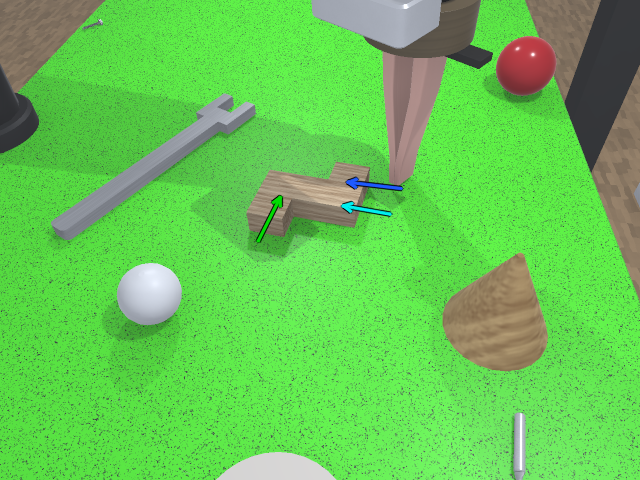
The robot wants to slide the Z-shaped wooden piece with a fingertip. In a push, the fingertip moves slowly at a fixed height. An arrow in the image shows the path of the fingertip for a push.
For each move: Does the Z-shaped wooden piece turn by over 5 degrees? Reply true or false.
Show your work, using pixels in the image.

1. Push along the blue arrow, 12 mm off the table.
Center of mass: (311, 197)
Path: (401, 188) to (348, 182)
Looking along the push, its line passes 22 mm right of the center of mass.
Pushing on the right turns it counterclockwise.
Answer: true
